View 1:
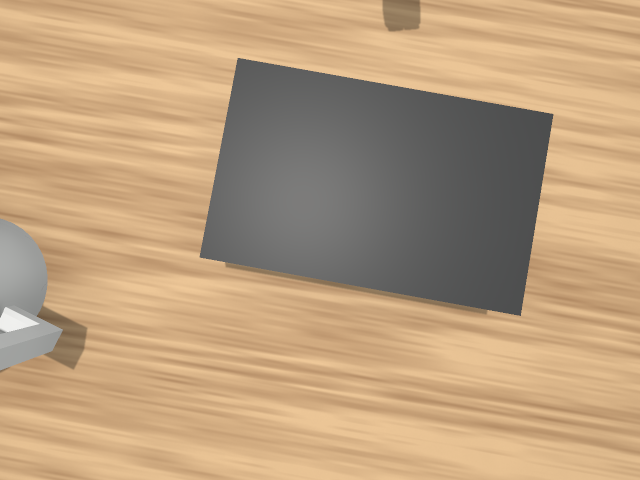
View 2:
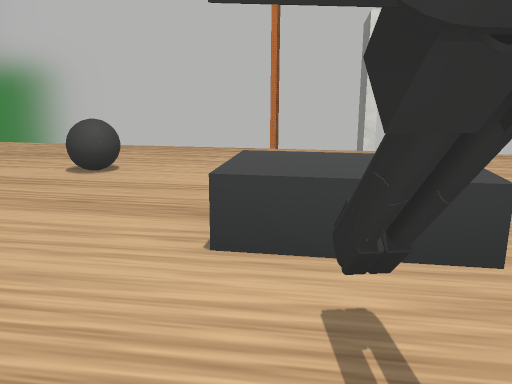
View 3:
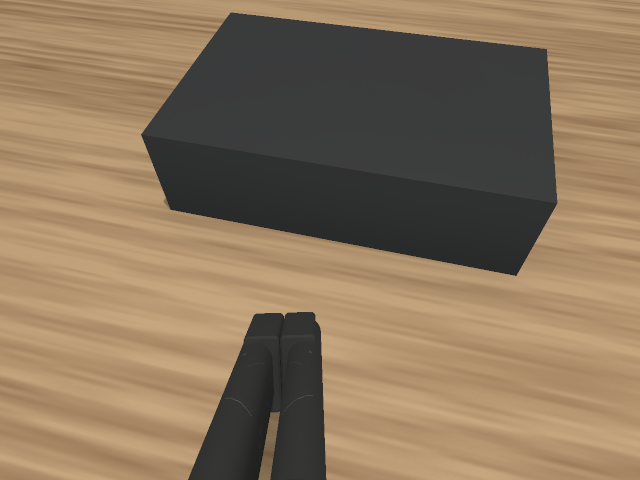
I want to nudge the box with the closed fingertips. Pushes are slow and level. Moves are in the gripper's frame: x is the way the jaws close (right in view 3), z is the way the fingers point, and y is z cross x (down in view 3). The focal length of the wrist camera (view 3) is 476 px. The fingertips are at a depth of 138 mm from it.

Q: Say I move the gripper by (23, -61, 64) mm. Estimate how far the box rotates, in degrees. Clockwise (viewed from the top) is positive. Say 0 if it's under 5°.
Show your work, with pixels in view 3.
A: The push goes from (285, 345) to (346, 142).
In view 3, it goes mostly up.
The center of mass is at (357, 129). Projected to the push's height, it's at (358, 114).
The push's line passes through the center of mass.
Pushing up, through the center of mass, slides it with almost no turn.
Answer: 0

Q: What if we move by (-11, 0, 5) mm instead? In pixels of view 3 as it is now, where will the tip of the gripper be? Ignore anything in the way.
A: (250, 341)

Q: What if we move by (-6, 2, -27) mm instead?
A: (251, 396)

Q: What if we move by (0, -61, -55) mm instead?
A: (249, 105)

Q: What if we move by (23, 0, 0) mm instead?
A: (363, 343)

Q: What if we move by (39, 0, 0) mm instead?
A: (419, 341)
